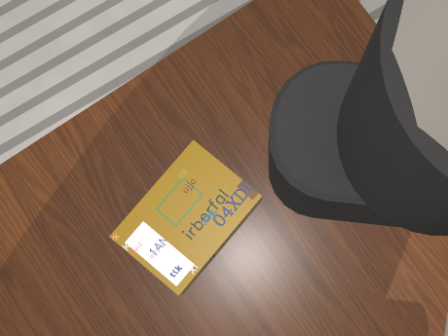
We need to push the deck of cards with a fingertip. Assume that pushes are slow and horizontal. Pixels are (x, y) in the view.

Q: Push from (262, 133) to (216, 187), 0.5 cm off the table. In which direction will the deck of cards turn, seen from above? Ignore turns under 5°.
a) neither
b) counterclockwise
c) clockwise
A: a
